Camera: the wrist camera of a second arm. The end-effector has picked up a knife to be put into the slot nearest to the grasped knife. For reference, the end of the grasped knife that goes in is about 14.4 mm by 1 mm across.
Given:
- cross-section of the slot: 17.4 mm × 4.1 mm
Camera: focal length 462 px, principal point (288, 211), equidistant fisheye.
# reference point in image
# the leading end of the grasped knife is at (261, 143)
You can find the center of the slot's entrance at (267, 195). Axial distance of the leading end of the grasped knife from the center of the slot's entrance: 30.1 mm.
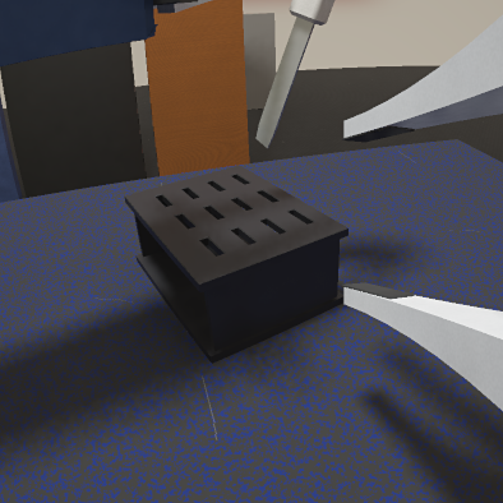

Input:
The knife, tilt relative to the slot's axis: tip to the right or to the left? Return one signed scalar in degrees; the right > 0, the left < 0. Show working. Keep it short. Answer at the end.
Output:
Tip at (261, 143)
50 mm back along its center line: (293, 52)
If it were straight, that would be at (258, 47)
The difference has a component of 35.3 px to the right
At about 2.05 px/mm, that's 35.3 / 2.05 = 17.2 mm
Its tail end leans asin(17.2 / 50) = 20° that way, so its tip points to the left
Answer: -20
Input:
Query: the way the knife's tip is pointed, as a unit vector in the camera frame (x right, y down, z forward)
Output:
[-0.33, 0.85, 0.42]
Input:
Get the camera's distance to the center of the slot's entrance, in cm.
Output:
25.2 cm
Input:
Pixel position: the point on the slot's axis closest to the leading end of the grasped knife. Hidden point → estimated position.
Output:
(265, 143)
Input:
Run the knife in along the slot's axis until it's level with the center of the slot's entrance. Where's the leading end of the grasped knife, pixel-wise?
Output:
(264, 196)
